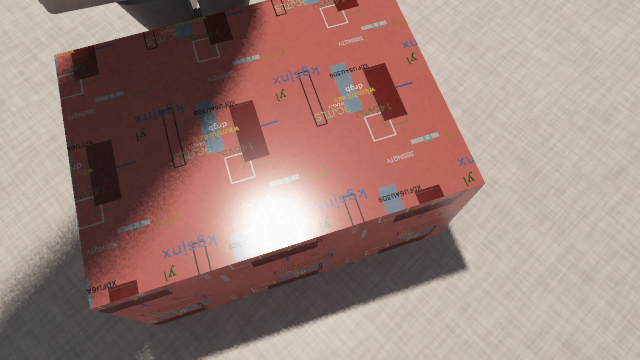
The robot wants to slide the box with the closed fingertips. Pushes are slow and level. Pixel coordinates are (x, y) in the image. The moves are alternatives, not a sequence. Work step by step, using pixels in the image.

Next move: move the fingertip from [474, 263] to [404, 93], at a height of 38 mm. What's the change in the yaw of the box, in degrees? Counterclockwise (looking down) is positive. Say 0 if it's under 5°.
Center of mass: [266, 153]
Looking along the push, its line passes 69 mm right of the center of mass.
Pushing on the right turns it counterclockwise.
Answer: 37

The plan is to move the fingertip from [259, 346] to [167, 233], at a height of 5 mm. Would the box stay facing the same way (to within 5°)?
Center of mass: [266, 153]
Looking along the push, its line passes 57 mm left of the center of mass.
Pushing on the left turns it clockwise.
Answer: No

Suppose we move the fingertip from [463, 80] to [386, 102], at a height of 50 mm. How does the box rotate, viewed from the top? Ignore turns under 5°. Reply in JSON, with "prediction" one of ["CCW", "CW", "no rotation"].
Center of mass: [266, 153]
The line of the push goes through the center of mass.
That leaves almost no lever to turn it.
Answer: {"prediction": "no rotation"}

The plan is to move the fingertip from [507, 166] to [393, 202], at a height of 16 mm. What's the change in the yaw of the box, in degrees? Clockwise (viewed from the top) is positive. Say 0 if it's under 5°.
Center of mass: [266, 153]
Looking along the push, its line passes 34 mm left of the center of mass.
Pushing on the left turns it clockwise.
Answer: 15

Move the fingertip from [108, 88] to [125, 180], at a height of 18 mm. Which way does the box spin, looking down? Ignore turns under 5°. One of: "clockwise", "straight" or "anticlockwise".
Center of mass: [266, 153]
Looking along the push, its line passes 68 mm right of the center of mass.
Pushing on the right turns it counterclockwise.
Answer: anticlockwise
